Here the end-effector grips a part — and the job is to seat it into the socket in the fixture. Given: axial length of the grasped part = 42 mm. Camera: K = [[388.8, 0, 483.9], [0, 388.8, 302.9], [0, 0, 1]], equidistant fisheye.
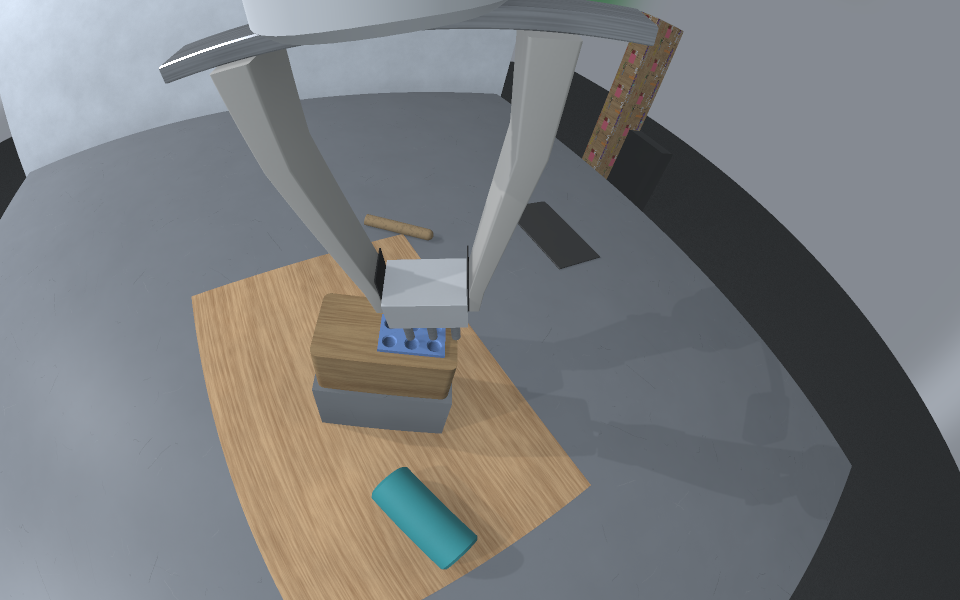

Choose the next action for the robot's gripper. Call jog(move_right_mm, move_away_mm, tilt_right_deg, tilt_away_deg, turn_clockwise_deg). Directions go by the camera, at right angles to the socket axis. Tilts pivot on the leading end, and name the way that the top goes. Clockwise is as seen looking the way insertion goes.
jog(-10.4, -2.1, 11, 11, 0)
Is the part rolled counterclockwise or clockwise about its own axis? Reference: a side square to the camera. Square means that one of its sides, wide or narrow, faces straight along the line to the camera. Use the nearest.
clockwise
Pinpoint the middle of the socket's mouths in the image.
(412, 334)
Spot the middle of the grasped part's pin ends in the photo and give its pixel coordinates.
(433, 326)
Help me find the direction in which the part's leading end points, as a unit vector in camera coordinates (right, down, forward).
[-0.02, 0.52, 0.85]
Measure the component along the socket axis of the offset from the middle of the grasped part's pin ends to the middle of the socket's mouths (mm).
7 mm
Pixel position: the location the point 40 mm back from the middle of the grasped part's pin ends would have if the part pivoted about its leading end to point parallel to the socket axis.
(444, 272)
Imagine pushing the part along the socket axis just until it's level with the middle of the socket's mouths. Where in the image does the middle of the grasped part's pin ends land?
(431, 334)
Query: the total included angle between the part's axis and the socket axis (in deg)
16°
